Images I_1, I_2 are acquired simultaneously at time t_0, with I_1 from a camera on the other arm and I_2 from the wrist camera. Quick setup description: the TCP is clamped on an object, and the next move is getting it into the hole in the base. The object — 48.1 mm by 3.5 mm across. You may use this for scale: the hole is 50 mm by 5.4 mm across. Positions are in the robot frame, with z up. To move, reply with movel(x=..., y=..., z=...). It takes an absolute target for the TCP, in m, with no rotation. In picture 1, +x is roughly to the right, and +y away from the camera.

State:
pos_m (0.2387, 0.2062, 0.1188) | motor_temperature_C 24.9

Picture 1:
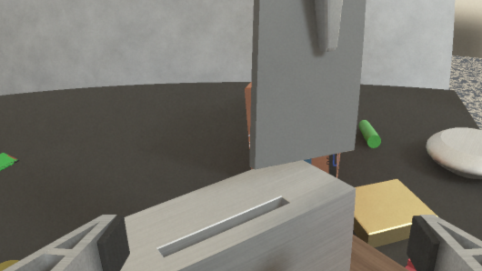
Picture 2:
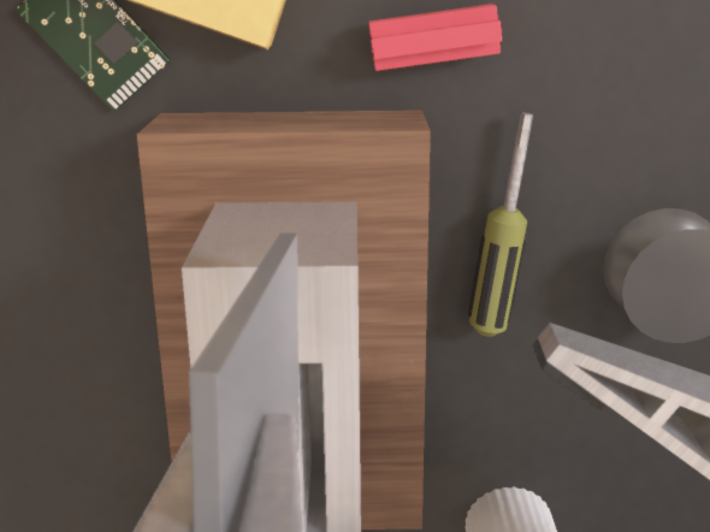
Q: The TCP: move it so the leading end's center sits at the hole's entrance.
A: movel(x=0.2108, y=0.1806, z=0.1072)
